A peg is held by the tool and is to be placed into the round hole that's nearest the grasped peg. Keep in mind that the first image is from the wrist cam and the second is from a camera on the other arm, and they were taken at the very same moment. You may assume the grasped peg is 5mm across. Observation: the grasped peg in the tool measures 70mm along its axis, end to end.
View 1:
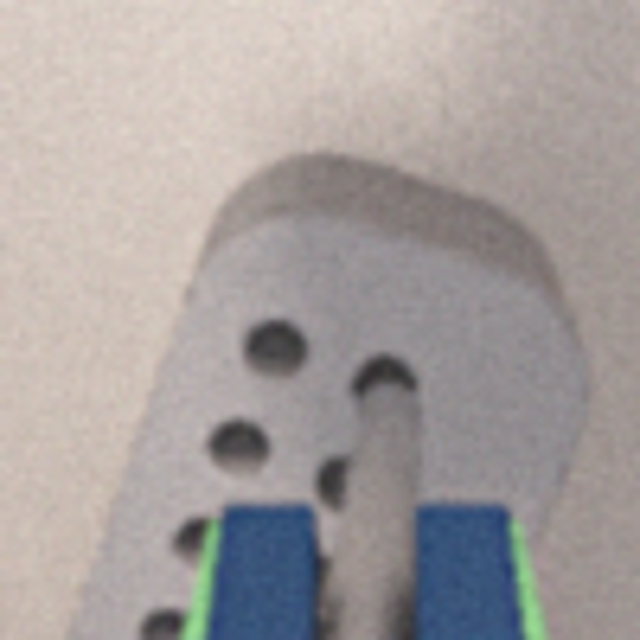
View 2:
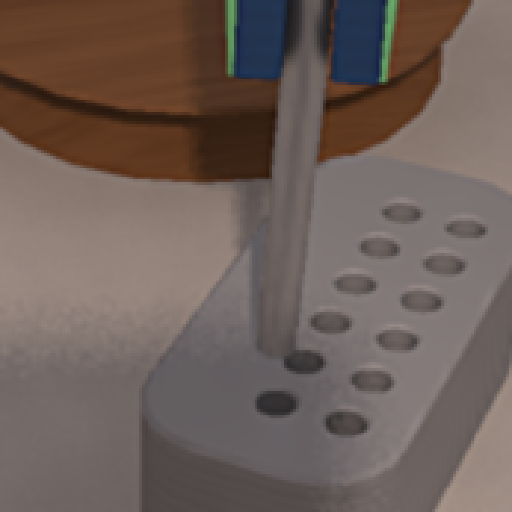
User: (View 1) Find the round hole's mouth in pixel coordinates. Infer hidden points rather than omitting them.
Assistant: [383, 387]
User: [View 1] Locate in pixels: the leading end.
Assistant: [389, 412]
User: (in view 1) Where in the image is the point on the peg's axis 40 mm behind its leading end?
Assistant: [373, 568]
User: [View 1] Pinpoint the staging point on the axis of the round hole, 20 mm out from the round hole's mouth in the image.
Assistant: [387, 472]
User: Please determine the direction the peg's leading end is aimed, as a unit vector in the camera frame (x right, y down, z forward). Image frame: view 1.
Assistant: [0.03, 0.02, 1.00]
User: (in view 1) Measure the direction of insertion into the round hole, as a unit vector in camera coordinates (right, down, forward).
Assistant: [-0.01, -0.08, 1.00]
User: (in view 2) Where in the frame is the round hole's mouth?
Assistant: [276, 400]
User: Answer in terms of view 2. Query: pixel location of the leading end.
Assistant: [275, 347]
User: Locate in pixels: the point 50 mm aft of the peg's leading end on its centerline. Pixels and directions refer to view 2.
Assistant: [308, 24]
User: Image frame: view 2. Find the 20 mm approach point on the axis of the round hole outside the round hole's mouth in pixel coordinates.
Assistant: [282, 277]
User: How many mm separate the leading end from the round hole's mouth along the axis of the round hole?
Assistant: 9.7 mm
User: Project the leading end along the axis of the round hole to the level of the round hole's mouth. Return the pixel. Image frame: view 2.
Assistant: [272, 406]
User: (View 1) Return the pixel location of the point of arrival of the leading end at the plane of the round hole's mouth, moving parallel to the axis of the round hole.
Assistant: [388, 374]
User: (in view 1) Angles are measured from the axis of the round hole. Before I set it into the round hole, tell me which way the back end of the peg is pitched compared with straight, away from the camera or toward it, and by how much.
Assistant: Toward the camera by 6°
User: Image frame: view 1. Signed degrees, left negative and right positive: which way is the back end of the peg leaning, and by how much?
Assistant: -2°
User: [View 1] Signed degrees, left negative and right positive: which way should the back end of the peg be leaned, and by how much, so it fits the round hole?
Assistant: +2°
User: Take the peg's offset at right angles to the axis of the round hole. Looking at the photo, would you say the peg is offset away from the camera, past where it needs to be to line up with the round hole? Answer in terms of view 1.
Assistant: No
